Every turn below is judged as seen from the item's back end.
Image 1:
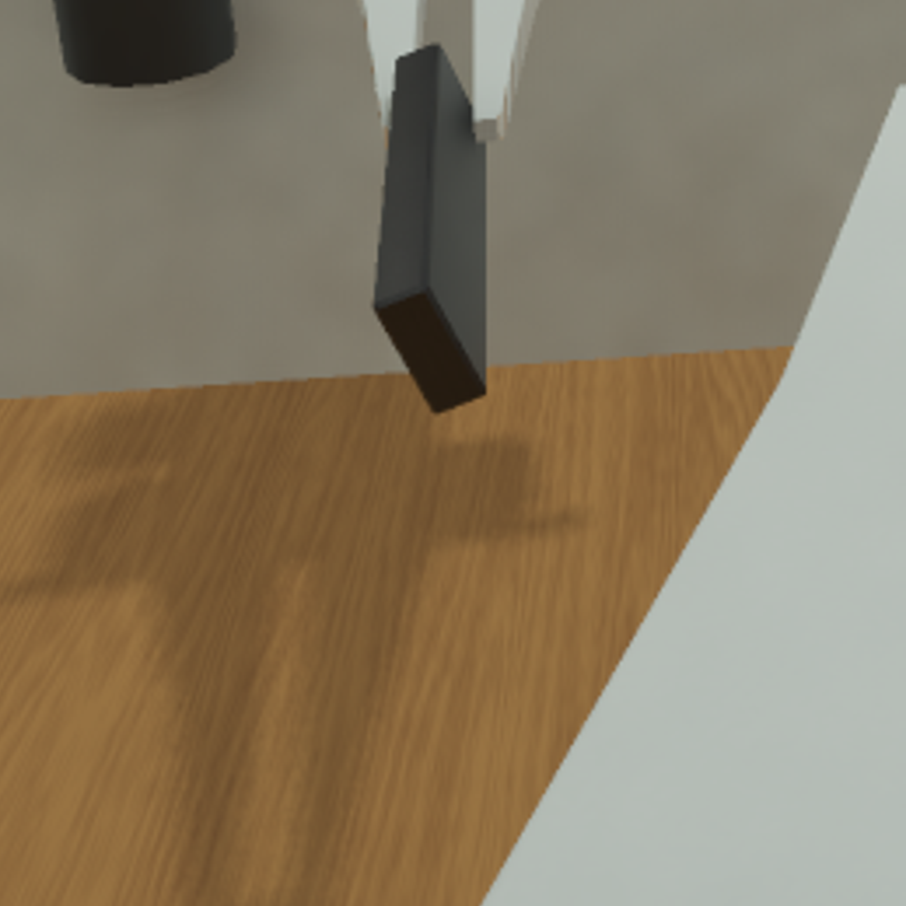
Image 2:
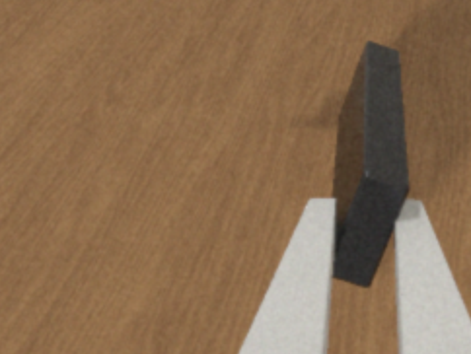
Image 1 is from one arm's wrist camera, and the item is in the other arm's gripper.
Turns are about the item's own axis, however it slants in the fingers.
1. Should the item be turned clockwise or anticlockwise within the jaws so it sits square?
Anticlockwise

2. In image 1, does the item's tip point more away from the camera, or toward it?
Toward

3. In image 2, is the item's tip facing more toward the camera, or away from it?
Away

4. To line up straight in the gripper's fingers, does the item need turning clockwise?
No
